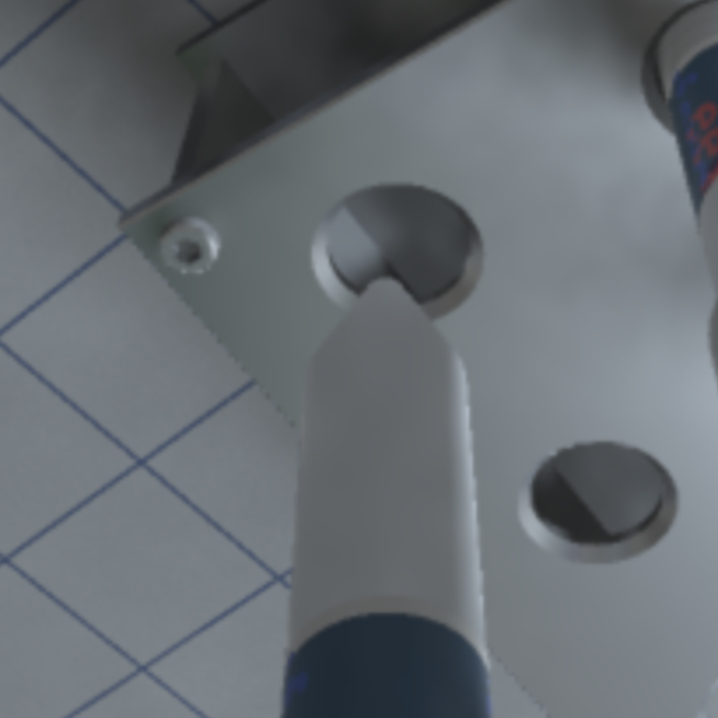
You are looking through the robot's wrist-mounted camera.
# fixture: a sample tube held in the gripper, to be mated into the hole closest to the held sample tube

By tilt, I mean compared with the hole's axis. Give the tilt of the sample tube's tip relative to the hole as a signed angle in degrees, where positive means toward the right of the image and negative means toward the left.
-3°
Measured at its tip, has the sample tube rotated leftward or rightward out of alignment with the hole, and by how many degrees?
Leftward, 3°
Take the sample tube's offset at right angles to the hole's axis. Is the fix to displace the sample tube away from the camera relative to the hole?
Yes
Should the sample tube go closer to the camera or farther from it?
Farther
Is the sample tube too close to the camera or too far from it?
Too close
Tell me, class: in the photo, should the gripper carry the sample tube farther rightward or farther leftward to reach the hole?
It should carry it farther rightward.
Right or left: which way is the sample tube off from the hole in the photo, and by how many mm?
Left, 1 mm
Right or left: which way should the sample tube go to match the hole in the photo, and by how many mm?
Right, 1 mm
